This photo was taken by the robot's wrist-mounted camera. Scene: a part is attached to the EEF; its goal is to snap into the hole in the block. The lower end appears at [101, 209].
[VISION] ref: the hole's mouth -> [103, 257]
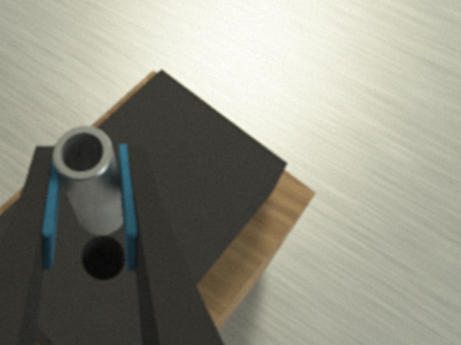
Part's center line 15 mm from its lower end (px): [91, 179]
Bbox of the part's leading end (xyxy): [76, 185, 127, 235]
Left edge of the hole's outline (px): [81, 255]
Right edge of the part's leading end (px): [127, 209]
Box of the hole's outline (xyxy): [81, 235, 125, 280]
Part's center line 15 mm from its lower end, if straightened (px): [103, 178]
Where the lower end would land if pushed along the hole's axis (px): [99, 269]

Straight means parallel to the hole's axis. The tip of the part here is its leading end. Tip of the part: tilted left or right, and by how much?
Right by 9°

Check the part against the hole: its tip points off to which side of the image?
Right

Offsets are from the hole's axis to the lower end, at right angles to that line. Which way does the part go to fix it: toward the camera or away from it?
Away from the camera, 3 mm.

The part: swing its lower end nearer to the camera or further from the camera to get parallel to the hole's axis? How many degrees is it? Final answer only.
1° nearer
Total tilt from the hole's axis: 9°
